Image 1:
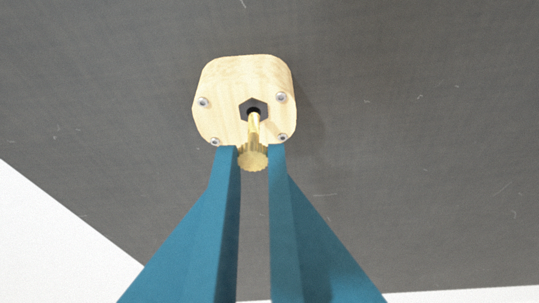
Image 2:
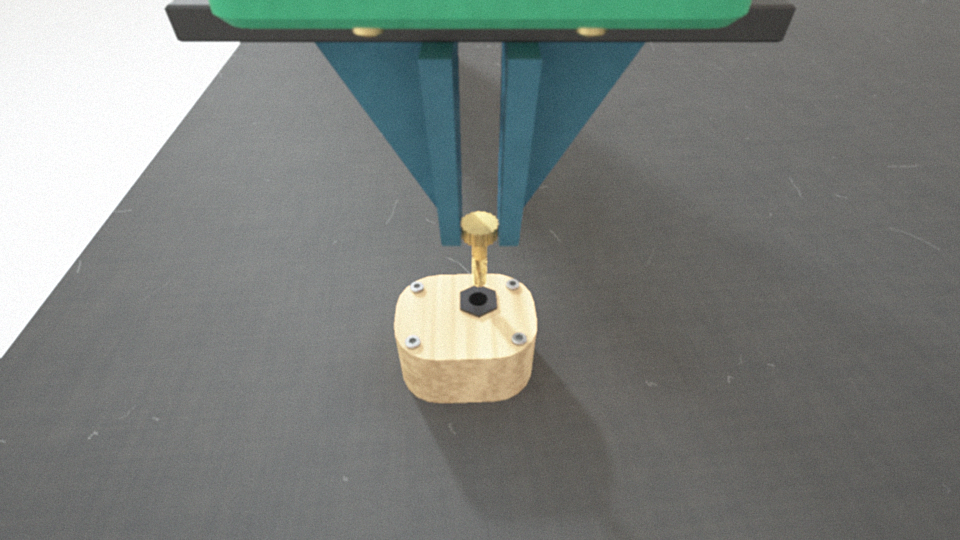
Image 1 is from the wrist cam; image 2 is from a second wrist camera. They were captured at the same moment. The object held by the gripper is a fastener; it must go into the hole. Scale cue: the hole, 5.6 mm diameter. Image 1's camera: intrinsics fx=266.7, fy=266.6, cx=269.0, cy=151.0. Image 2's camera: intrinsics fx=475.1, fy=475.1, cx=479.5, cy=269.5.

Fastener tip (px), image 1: (254, 116)
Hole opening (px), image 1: (253, 112)
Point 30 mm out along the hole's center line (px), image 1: (251, 176)
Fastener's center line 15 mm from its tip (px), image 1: (253, 147)
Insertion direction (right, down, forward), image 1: [-0.02, -0.74, 0.68]
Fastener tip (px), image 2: (479, 281)
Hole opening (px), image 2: (478, 299)
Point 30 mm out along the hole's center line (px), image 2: (477, 214)
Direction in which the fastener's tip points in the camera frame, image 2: [0.00, 0.72, 0.69]
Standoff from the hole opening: 5 mm
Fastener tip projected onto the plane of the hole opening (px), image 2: (479, 293)
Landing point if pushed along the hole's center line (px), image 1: (254, 108)
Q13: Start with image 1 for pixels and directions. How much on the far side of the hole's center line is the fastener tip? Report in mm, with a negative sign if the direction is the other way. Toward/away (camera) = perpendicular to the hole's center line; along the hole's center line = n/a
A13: -2
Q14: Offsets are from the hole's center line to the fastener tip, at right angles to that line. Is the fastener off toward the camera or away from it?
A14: toward
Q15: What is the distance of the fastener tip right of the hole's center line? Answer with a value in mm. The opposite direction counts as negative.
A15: 0
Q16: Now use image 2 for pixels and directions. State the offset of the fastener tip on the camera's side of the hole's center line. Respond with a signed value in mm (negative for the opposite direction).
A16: -2
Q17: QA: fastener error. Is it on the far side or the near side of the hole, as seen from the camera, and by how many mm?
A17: Far side, 2 mm
